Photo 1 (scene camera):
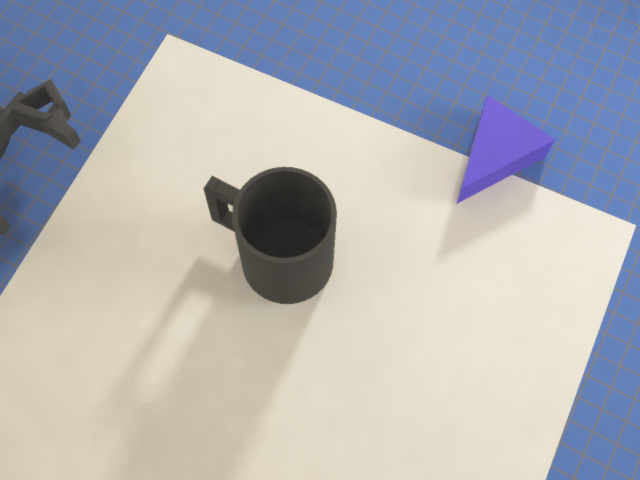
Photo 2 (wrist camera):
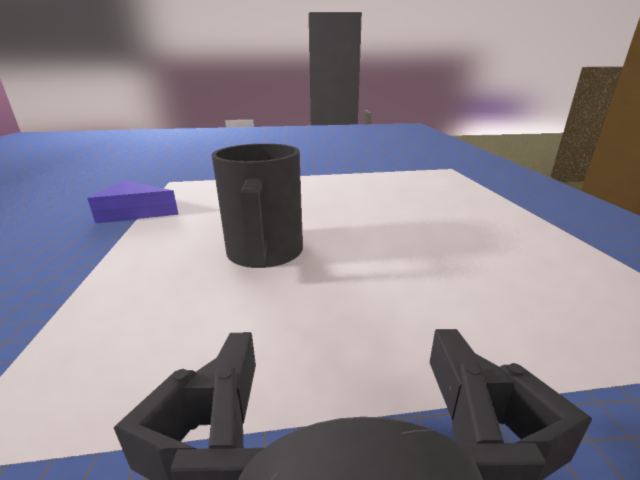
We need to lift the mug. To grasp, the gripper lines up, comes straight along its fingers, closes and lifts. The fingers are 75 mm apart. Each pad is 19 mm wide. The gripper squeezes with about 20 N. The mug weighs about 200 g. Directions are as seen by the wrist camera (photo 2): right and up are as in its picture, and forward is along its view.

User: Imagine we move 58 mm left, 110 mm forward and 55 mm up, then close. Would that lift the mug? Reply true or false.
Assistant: true
